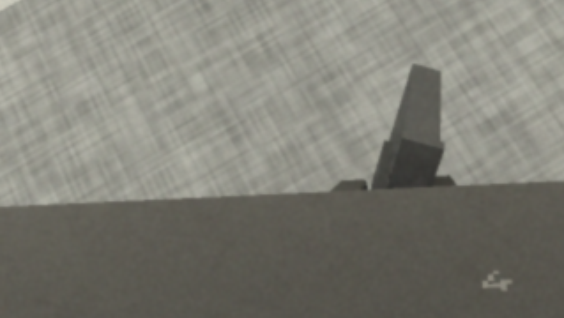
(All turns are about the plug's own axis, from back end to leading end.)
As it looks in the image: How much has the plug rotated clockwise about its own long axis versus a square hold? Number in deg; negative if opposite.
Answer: 20.6
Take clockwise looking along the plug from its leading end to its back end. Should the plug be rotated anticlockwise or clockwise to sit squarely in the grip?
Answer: Clockwise
